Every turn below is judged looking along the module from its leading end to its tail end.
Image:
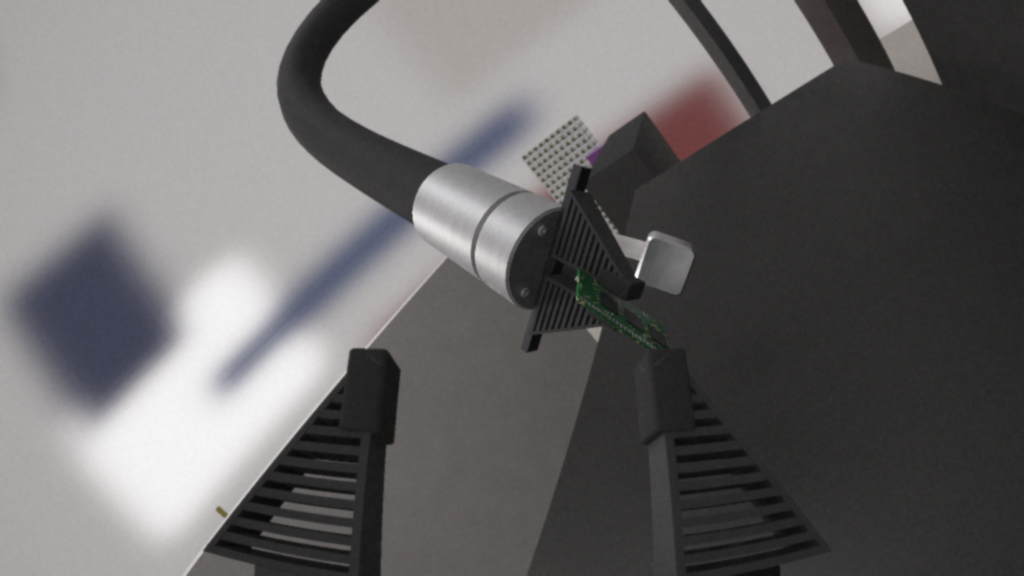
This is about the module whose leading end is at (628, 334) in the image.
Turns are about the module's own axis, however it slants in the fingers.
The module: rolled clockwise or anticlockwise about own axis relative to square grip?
Clockwise
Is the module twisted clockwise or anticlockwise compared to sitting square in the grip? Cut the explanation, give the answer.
Clockwise
